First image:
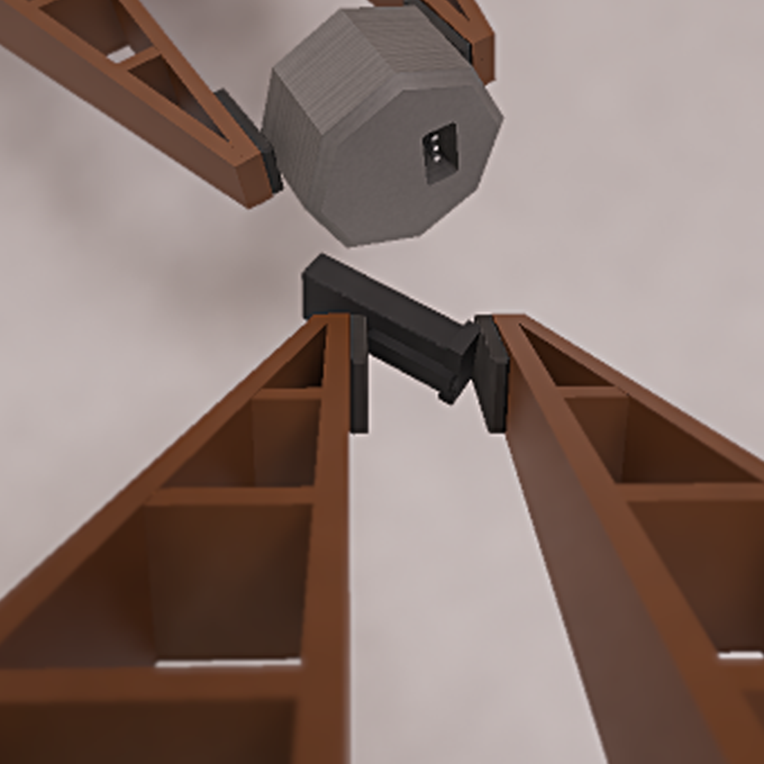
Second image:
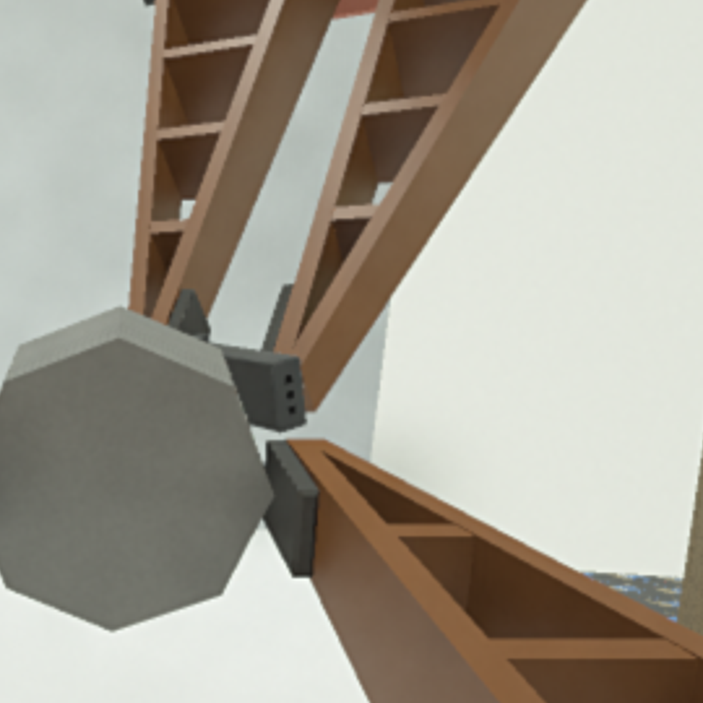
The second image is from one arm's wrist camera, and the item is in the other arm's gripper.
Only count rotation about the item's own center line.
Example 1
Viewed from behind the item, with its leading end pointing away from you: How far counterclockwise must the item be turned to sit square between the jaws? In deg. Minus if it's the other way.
3

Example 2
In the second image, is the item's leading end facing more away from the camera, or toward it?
Toward
